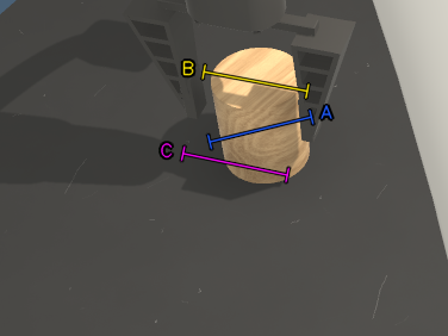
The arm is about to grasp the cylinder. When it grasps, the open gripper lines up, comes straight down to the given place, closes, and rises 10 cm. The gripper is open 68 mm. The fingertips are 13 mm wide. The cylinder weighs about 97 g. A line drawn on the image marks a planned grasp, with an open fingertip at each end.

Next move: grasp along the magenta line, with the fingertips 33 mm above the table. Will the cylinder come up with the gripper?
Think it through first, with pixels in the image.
Open fingertips: (183, 153) and (287, 175)
Way in: clear.
Between the pads: nothing. They close 9 mm to the side of it.
Answer: No.
